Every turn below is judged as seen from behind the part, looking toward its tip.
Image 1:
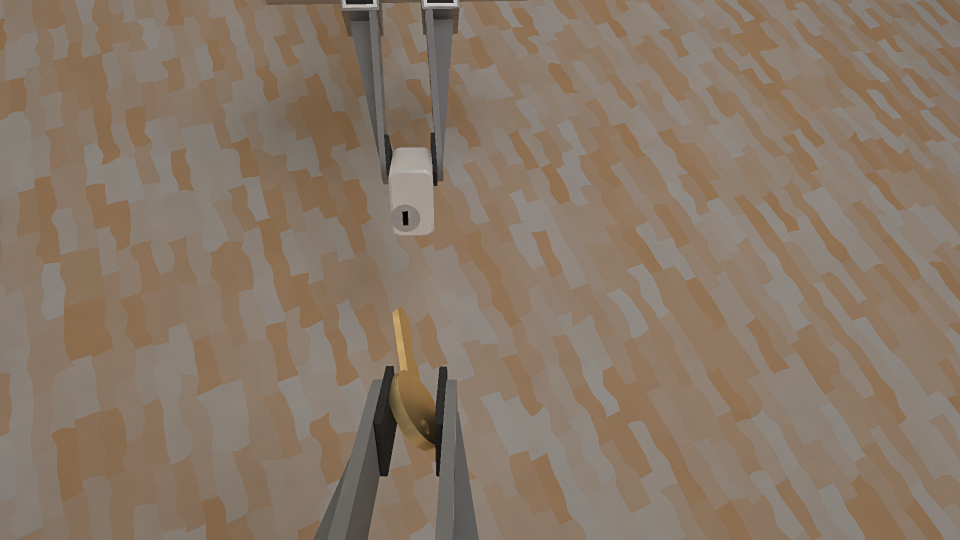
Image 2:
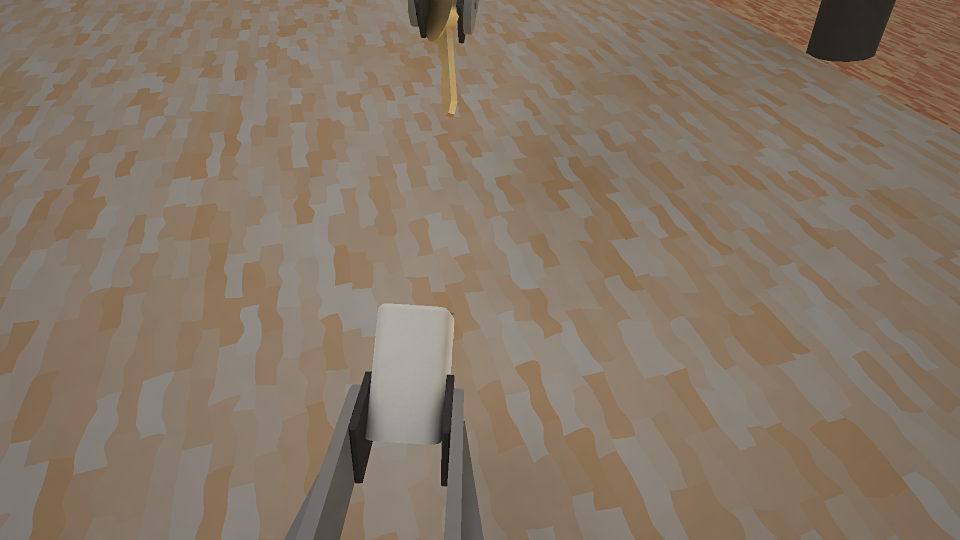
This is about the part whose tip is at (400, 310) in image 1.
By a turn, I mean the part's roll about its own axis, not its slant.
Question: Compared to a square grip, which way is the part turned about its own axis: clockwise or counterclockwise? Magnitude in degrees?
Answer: 31° counterclockwise
